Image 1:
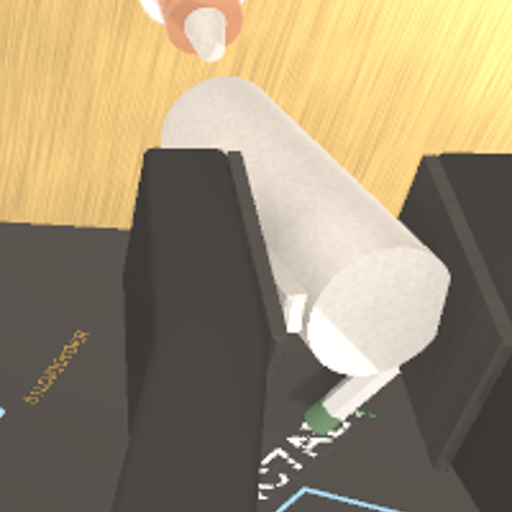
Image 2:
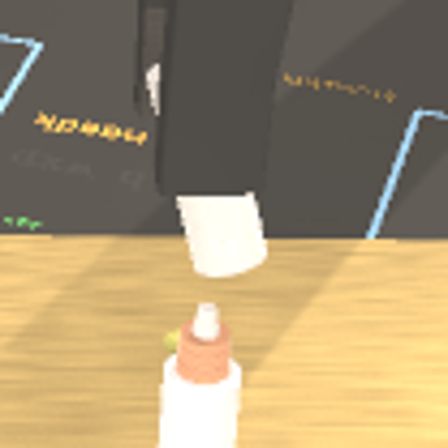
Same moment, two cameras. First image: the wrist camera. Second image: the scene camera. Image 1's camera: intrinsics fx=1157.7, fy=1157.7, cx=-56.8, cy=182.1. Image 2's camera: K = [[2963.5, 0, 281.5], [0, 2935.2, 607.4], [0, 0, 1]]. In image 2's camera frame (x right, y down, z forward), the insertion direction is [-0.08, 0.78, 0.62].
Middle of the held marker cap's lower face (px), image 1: [215, 129]
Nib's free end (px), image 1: [211, 51]
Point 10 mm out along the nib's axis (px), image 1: [222, 94]
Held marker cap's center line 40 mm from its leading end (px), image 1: [350, 279]
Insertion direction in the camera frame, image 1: [0.01, -0.69, 0.73]
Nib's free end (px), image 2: [207, 306]
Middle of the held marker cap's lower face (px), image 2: [231, 261]
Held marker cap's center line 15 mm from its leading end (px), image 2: [216, 200]
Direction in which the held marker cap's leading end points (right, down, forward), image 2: [0.21, 0.84, 0.49]
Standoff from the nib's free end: 12 mm
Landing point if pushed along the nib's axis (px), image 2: [227, 307]
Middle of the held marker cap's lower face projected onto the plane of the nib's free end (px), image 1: [202, 75]
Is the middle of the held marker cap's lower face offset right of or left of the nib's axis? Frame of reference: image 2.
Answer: Right
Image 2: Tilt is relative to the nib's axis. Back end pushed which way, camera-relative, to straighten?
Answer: Toward the camera.
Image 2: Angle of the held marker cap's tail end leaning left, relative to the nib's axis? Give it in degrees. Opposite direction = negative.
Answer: 17
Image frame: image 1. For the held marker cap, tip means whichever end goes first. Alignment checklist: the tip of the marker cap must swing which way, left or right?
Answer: right
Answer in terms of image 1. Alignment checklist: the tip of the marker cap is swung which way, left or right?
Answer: left
